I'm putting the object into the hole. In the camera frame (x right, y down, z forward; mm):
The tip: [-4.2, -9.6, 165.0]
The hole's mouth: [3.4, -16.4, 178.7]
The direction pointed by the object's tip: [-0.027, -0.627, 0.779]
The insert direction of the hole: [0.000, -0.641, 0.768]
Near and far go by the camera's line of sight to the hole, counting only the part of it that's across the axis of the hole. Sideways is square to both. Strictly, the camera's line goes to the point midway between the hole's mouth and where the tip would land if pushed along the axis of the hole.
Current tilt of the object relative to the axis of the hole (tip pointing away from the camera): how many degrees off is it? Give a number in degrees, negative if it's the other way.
+1
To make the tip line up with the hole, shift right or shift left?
right
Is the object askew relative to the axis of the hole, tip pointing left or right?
left
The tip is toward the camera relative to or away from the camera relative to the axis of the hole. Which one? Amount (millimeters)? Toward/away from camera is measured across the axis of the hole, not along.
toward, 3.5 mm
